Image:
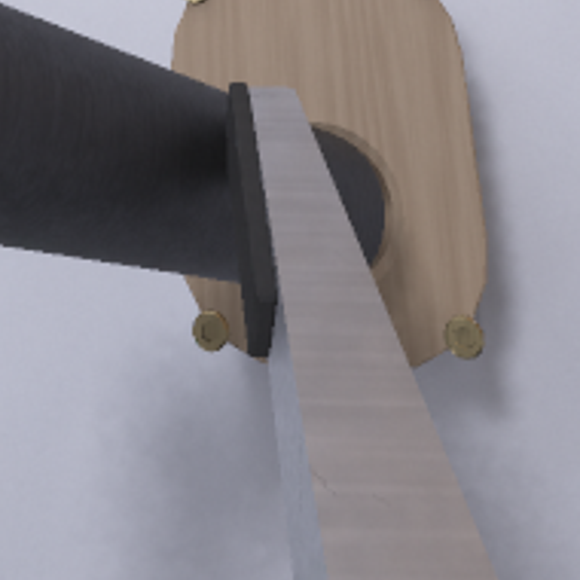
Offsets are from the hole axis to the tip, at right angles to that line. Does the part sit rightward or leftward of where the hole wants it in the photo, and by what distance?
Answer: Rightward, 1.5 mm
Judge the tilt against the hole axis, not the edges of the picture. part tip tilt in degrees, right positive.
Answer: 18
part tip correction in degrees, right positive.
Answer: -18
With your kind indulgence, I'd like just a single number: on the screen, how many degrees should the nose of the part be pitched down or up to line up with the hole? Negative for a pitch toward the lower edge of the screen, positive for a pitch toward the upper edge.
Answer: +8°
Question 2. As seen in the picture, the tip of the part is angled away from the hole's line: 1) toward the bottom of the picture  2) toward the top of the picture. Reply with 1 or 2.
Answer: 1
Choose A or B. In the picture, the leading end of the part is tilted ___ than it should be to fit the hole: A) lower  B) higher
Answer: A
